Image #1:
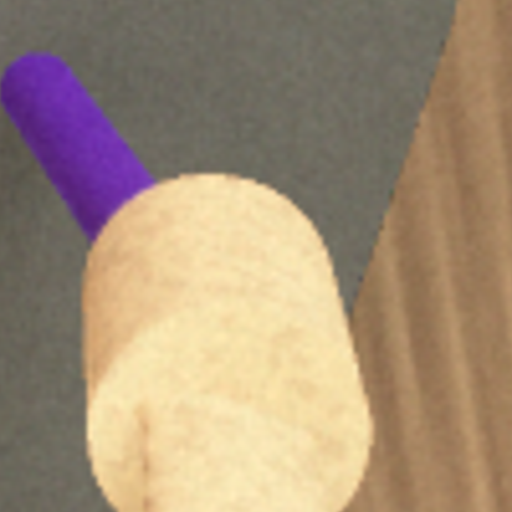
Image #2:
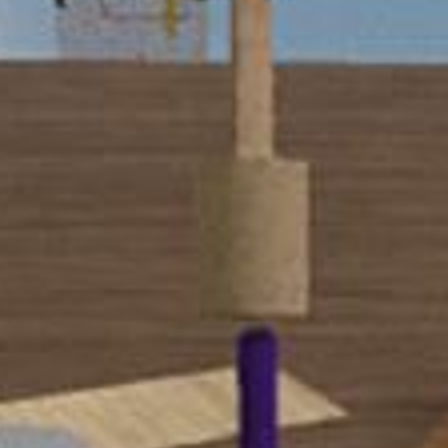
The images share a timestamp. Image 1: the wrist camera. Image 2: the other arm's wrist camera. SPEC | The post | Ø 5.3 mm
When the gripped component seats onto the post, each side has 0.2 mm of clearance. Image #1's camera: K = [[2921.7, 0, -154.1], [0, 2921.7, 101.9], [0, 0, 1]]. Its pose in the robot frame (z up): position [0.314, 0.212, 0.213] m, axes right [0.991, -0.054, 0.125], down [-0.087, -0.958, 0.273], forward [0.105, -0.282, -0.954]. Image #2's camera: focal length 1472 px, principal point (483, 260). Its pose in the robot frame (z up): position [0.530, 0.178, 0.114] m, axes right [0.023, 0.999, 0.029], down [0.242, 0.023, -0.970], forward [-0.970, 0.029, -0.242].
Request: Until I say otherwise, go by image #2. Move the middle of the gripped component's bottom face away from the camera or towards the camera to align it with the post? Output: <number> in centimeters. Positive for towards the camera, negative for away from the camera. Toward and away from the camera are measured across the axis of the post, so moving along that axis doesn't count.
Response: -0.17
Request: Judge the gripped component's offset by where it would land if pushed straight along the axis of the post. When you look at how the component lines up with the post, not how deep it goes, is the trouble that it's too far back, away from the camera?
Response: No
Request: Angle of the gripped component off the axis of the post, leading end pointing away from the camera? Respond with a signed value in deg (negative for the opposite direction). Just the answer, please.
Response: -11
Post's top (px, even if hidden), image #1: (164, 271)
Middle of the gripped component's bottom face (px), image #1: (207, 290)
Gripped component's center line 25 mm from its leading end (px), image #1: (236, 481)
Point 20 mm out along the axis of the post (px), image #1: (255, 401)
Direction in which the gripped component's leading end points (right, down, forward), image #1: [0.06, -0.31, 0.95]
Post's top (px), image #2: (257, 331)
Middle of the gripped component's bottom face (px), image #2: (253, 313)
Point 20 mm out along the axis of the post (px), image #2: (255, 179)
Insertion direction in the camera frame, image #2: [-0.03, 0.97, 0.24]
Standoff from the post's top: 0.29 cm
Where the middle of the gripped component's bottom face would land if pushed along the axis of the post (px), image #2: (253, 335)
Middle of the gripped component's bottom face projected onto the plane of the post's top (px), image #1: (195, 273)
